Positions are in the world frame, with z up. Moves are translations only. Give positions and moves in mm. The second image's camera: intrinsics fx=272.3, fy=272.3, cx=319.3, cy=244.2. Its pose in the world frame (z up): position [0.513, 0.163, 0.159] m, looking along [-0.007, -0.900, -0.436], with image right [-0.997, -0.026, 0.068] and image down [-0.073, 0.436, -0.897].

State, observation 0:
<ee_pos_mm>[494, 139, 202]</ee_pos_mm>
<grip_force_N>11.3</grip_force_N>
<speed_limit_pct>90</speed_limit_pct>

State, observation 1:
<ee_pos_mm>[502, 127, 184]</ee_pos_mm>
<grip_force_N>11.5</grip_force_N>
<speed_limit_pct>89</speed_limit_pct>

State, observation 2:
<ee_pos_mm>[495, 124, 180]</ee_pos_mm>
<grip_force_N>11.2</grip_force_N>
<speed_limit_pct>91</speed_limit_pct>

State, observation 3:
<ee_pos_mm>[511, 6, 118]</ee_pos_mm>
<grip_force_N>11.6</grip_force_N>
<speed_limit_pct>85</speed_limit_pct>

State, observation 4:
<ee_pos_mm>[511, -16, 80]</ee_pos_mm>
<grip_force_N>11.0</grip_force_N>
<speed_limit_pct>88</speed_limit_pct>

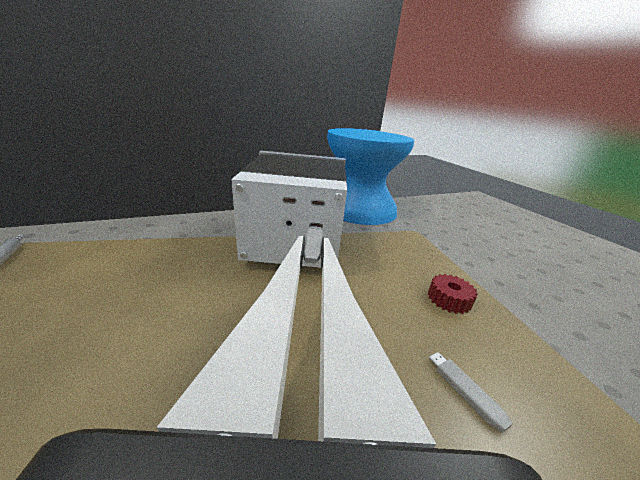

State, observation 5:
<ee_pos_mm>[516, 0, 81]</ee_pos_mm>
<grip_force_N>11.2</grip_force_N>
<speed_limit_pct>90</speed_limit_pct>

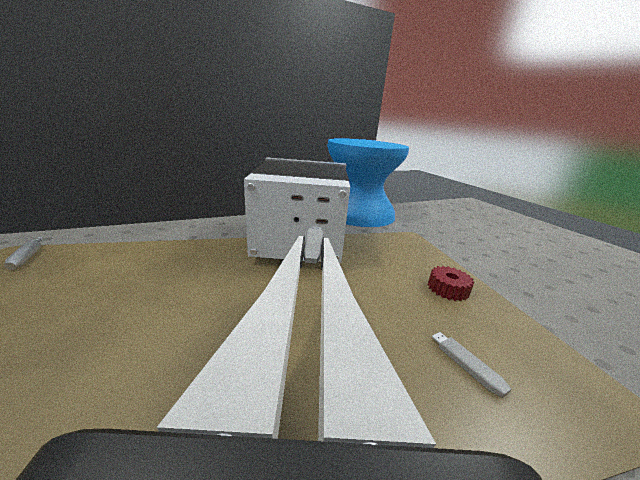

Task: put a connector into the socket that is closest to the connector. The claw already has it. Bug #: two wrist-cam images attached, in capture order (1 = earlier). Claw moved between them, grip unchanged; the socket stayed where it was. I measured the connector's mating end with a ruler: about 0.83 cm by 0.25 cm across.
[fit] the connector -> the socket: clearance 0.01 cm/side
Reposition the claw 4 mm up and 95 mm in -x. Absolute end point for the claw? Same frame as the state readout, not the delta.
[421, 0, 85]

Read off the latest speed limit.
90%
